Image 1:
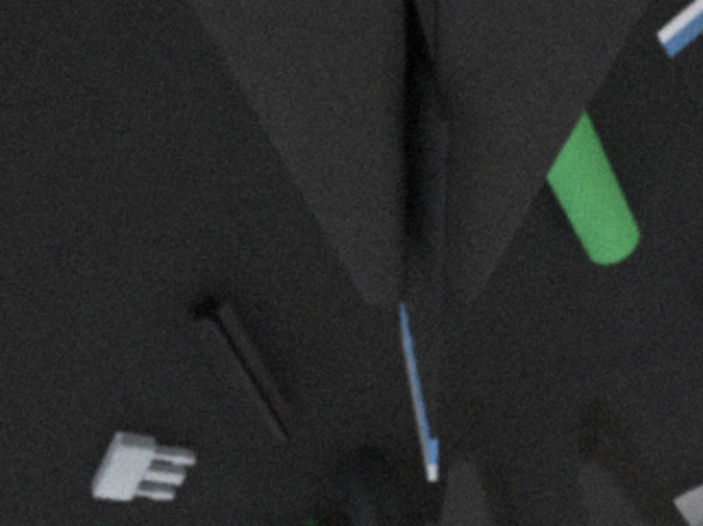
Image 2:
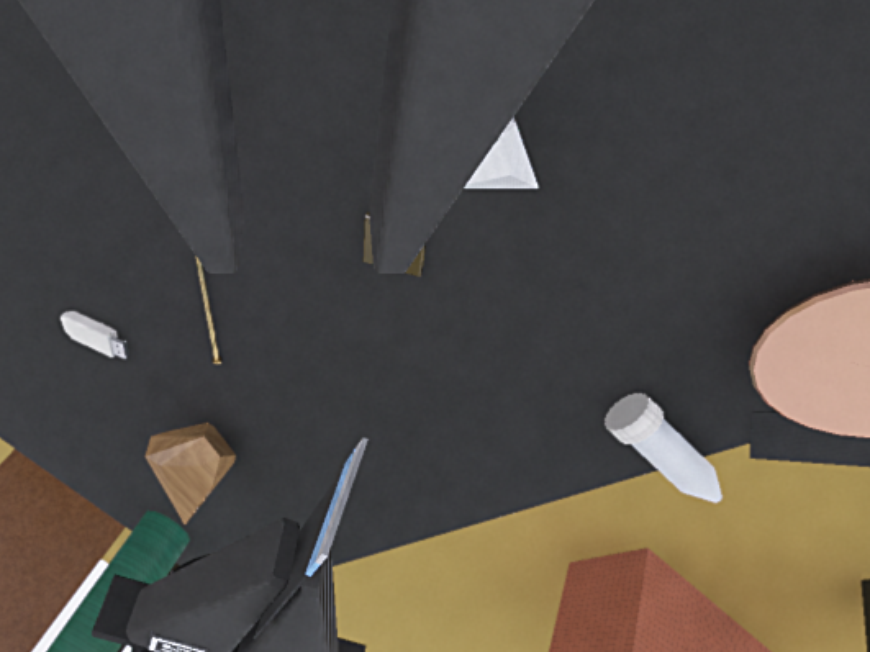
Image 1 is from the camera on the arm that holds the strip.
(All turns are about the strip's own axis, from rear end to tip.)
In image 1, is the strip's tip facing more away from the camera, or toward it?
Away
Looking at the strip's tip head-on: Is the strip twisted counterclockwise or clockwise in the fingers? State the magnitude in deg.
9° clockwise
